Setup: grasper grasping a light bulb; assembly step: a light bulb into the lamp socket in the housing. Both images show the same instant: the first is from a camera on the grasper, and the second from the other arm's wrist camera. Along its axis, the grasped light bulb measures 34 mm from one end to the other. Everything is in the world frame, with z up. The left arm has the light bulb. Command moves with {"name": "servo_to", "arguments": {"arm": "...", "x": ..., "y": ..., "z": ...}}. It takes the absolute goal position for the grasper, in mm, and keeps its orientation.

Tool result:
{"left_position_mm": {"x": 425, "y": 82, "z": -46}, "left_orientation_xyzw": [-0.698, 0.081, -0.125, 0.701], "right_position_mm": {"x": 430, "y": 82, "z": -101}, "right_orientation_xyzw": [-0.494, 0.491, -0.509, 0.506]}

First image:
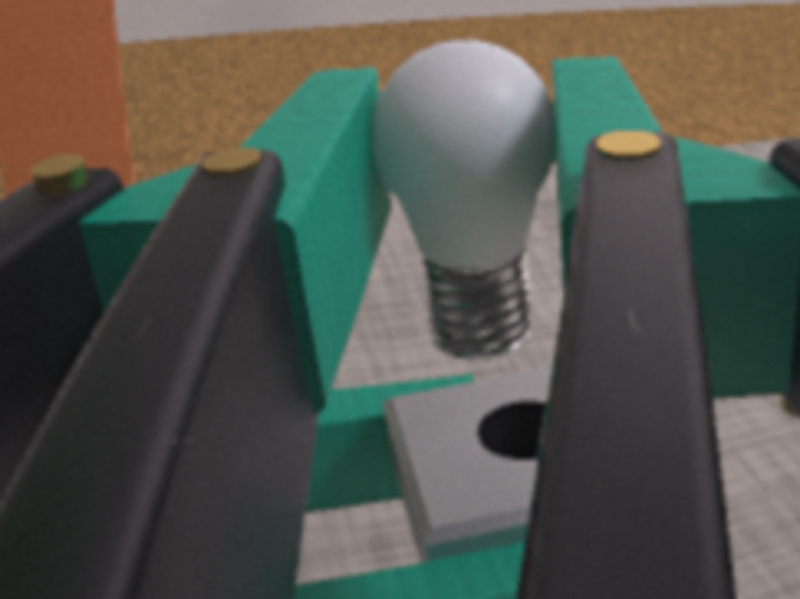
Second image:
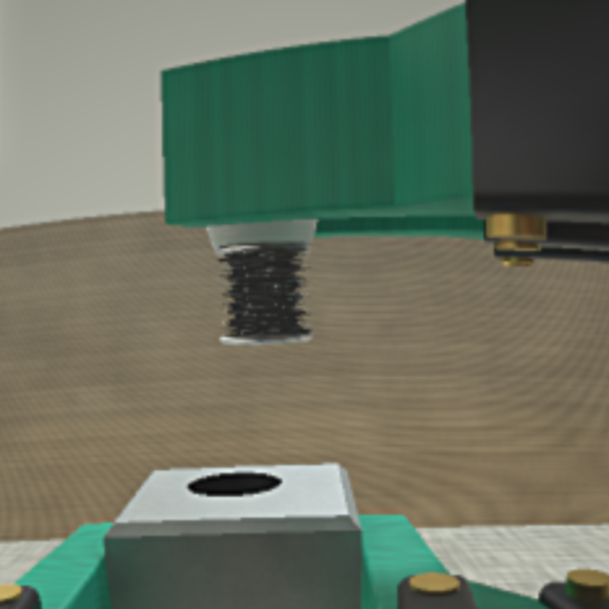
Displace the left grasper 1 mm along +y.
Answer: {"name": "servo_to", "arguments": {"arm": "left", "x": 425, "y": 83, "z": -46}}
